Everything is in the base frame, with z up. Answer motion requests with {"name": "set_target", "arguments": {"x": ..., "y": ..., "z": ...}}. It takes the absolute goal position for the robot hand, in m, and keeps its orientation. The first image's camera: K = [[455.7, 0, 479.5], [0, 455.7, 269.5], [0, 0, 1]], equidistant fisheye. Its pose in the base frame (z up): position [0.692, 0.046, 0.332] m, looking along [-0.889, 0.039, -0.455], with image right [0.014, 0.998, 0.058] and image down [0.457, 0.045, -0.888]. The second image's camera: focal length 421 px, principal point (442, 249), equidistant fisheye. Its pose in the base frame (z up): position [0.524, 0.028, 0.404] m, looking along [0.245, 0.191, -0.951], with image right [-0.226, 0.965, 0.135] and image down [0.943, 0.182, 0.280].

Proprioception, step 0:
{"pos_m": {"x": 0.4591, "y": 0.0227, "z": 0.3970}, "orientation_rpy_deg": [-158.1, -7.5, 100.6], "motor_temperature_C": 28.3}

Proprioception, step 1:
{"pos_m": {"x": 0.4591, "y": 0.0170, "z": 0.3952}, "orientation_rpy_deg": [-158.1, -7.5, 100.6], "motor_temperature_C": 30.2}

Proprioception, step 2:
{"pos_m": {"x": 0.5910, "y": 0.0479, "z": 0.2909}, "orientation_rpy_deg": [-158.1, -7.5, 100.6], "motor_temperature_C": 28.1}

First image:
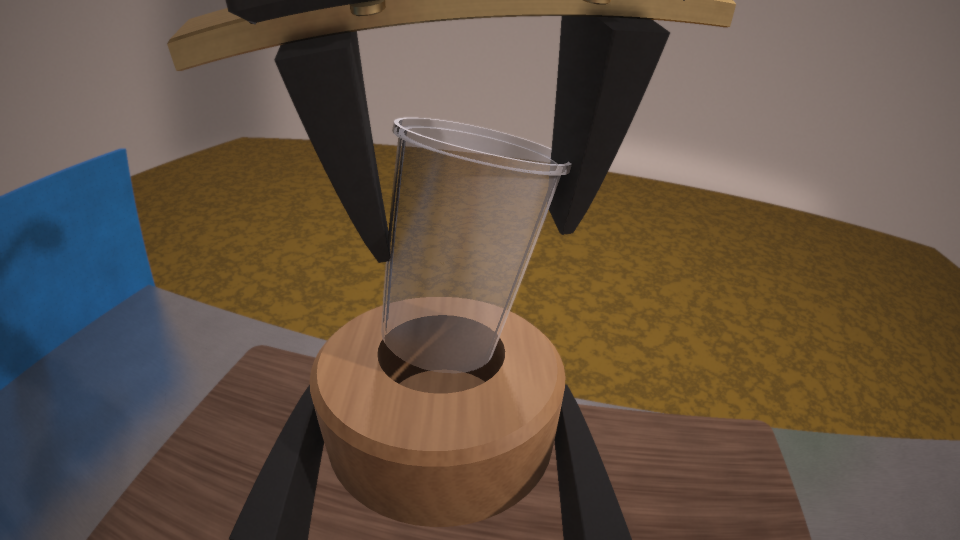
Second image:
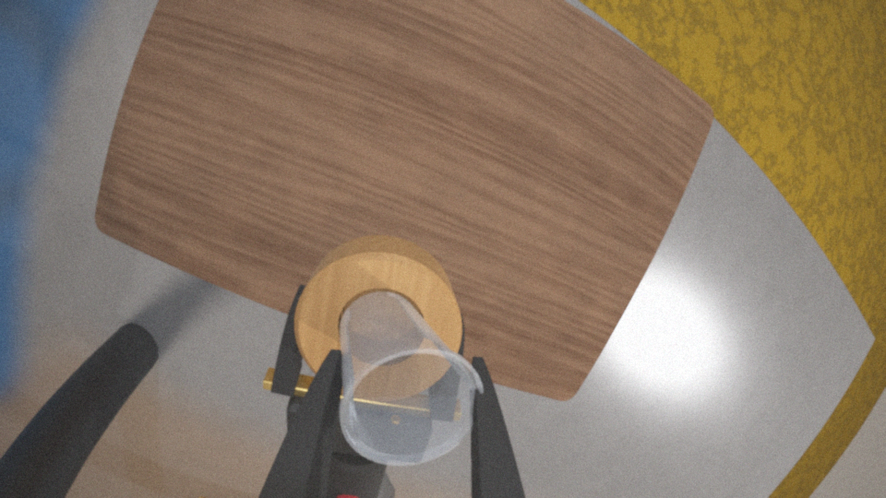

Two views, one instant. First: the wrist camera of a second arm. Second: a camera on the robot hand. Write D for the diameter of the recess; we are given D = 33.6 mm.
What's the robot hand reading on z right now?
0.2909 m

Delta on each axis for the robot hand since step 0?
{"x": 0.1319, "y": 0.0252, "z": -0.1061}

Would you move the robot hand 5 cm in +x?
{"name": "set_target", "arguments": {"x": 0.6410, "y": 0.0479, "z": 0.2909}}
